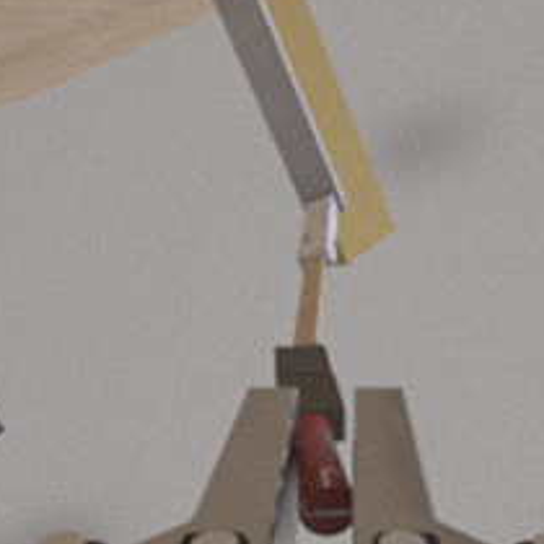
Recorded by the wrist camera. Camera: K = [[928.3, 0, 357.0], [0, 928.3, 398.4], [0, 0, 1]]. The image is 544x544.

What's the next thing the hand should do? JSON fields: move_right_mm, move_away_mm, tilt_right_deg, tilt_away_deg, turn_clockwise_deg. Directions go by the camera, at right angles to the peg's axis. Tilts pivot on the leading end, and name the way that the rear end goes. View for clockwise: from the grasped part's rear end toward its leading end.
{"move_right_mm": 0.7, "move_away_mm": 1.3, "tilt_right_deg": -6, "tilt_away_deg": 4, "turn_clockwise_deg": -22}
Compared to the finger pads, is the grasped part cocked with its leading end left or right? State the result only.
left
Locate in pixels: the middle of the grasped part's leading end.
x=300, y=361
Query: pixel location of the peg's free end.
x=305, y=345
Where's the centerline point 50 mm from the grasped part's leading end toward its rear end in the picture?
x=320, y=467
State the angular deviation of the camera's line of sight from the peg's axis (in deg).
20 degrees
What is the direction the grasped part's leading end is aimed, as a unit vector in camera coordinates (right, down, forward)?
[-0.12, -0.35, 0.93]
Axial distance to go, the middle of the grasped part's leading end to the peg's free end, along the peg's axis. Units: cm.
1.3 cm
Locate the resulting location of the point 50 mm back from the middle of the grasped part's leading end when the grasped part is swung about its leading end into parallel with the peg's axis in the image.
x=284, y=483
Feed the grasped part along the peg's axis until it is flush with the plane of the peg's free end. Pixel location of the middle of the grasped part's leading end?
x=302, y=339
